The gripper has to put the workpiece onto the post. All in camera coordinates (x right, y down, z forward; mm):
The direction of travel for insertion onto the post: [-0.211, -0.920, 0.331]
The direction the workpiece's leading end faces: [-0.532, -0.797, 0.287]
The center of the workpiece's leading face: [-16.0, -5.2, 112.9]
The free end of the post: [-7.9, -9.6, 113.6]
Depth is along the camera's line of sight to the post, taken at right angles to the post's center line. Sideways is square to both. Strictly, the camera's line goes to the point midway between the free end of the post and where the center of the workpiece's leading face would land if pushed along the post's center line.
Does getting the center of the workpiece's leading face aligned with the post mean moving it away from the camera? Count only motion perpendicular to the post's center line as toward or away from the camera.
No

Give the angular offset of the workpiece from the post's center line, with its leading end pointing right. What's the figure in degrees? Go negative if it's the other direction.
-19.9

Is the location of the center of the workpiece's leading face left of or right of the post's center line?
Left
